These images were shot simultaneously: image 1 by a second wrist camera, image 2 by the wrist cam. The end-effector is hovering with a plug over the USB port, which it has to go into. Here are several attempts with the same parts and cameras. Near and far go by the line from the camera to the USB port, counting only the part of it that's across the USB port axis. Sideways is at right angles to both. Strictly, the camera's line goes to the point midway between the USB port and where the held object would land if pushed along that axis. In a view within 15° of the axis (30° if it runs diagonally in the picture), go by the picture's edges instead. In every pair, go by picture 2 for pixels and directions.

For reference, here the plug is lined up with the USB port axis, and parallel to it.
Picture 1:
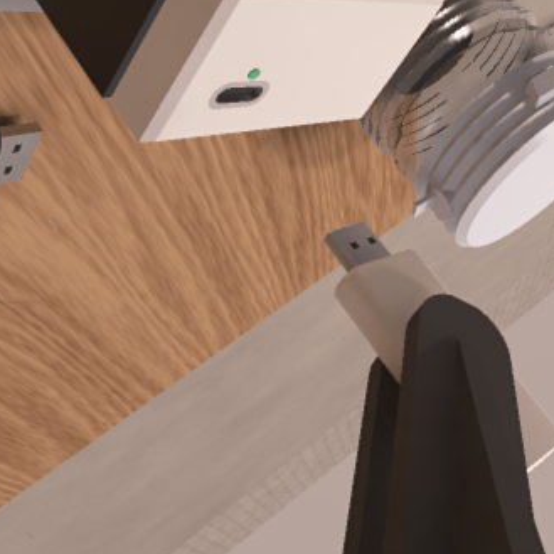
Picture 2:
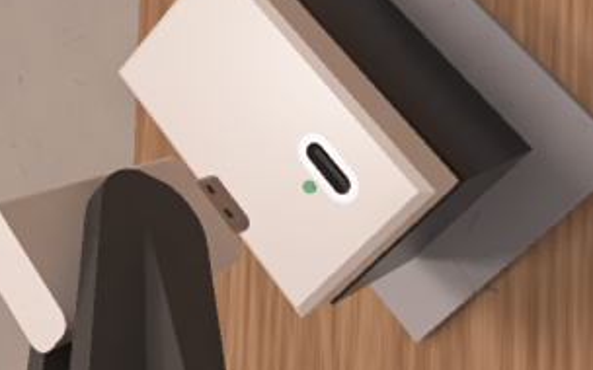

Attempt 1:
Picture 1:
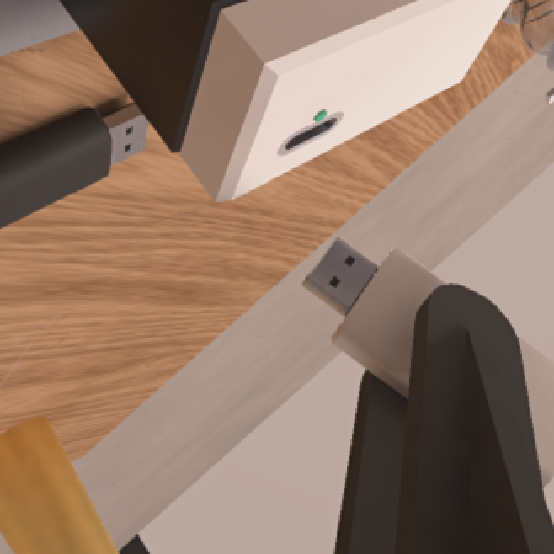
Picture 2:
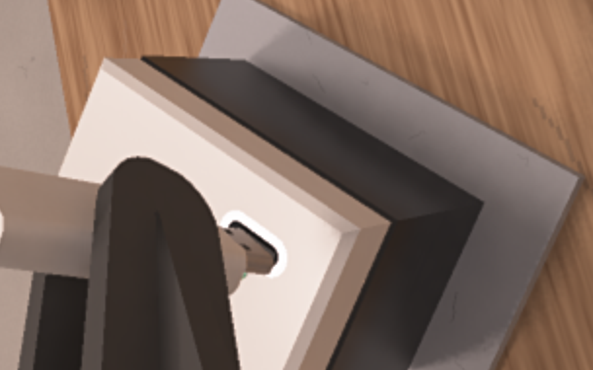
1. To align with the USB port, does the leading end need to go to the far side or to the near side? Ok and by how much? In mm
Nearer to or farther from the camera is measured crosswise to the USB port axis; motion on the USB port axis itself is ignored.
Far side, 9 mm
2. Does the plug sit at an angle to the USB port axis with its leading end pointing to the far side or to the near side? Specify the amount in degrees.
Near side, 13 degrees
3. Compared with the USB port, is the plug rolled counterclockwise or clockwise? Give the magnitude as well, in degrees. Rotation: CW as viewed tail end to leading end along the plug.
Counterclockwise, 3 degrees
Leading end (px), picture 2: (254, 252)

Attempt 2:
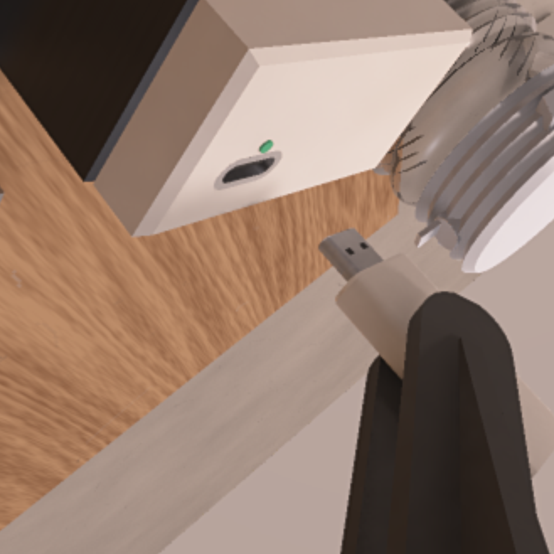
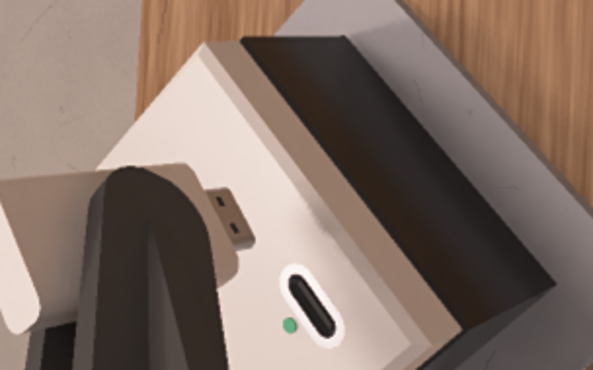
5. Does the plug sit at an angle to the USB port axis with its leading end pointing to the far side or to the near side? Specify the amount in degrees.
Near side, 1 degree
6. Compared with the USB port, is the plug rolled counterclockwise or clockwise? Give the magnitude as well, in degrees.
Clockwise, 6 degrees
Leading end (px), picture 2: (237, 217)

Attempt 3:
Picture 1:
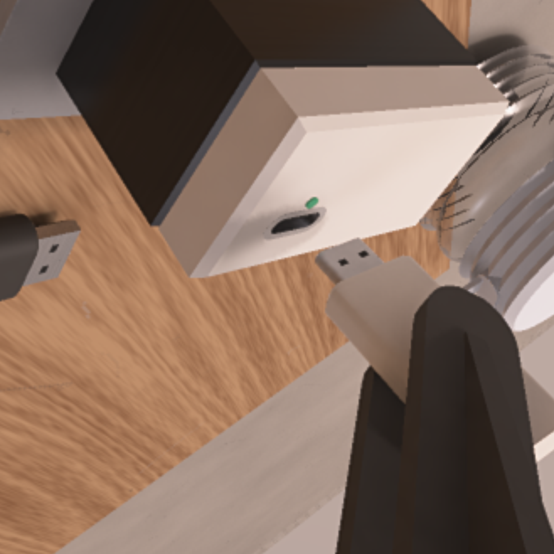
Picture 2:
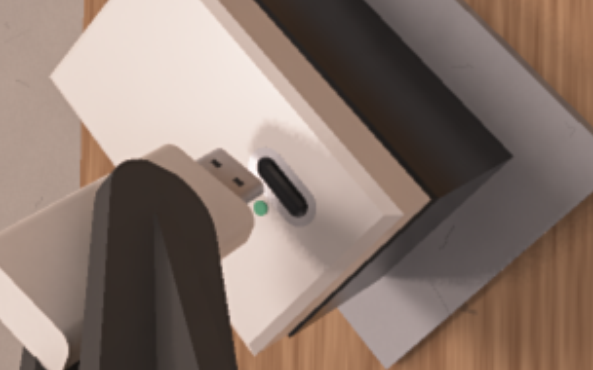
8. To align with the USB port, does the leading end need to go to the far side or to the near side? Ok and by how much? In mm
Near side, 1 mm
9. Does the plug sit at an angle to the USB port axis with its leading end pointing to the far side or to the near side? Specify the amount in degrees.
Near side, 9 degrees
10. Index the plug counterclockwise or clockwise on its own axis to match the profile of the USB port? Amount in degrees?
Clockwise, 13 degrees
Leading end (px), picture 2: (239, 170)

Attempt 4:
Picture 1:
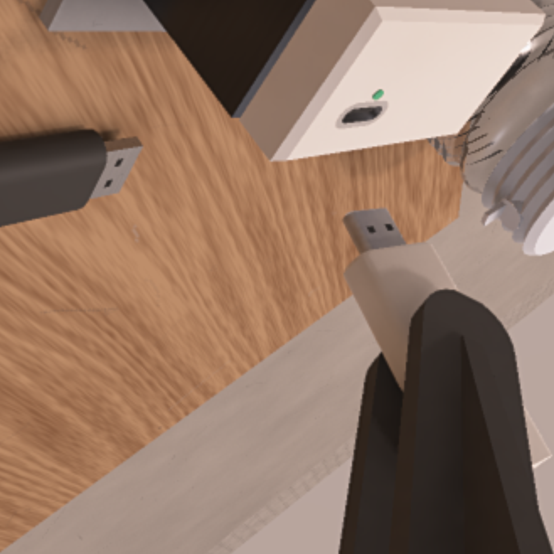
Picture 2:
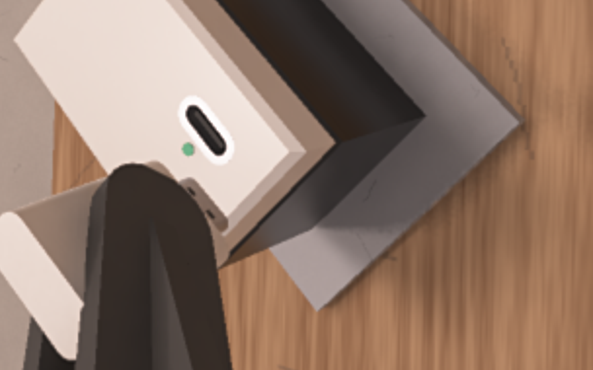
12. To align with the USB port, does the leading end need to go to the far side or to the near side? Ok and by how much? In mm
Far side, 8 mm
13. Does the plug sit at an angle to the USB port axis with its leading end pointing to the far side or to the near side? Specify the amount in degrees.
Far side, 9 degrees
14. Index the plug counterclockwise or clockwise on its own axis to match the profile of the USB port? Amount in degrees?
0 degrees
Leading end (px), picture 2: (205, 204)
